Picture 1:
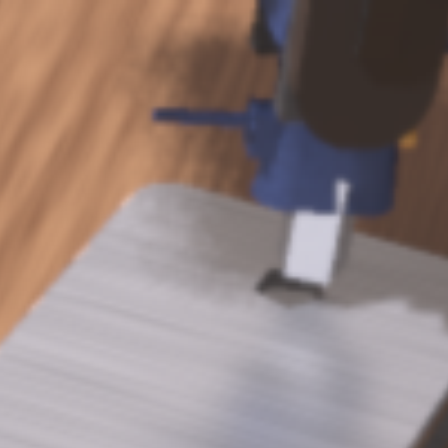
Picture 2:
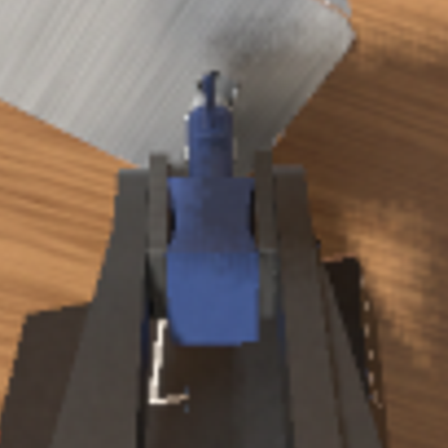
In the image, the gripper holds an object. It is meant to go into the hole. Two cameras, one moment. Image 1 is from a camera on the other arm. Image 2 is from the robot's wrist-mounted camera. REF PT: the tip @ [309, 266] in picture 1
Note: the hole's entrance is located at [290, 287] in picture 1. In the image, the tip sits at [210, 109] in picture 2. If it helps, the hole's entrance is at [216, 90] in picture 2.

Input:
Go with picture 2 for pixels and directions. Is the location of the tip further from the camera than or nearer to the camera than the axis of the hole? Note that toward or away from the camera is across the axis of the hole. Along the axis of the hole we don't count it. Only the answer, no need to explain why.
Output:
Further
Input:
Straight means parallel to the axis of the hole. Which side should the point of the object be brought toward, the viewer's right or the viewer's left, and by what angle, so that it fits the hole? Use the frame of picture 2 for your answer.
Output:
The viewer's right, 4°
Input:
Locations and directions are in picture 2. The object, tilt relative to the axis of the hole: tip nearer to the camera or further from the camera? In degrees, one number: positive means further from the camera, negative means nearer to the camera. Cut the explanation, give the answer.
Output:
-4
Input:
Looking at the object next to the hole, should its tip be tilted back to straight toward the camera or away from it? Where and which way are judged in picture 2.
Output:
Its tip should be tilted back away from the camera.
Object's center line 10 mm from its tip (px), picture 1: [329, 162]
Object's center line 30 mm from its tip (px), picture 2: [212, 267]
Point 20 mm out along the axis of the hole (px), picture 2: [210, 178]
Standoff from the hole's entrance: 3 mm
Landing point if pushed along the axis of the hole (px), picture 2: [210, 98]
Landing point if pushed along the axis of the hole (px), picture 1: [306, 292]
